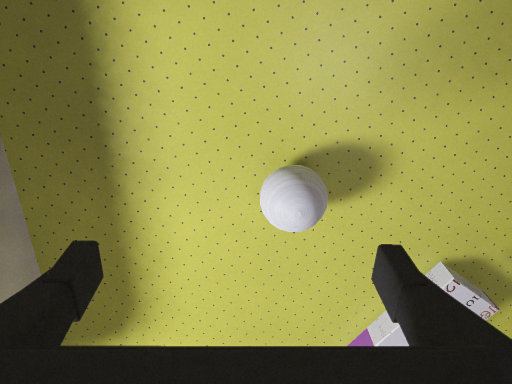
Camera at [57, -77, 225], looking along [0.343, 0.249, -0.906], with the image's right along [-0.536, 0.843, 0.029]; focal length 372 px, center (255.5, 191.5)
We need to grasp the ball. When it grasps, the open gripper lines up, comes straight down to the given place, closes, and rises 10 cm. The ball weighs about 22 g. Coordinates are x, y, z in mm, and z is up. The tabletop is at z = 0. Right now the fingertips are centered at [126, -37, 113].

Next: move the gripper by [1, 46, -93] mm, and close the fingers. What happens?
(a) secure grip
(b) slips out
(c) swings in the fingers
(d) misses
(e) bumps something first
a
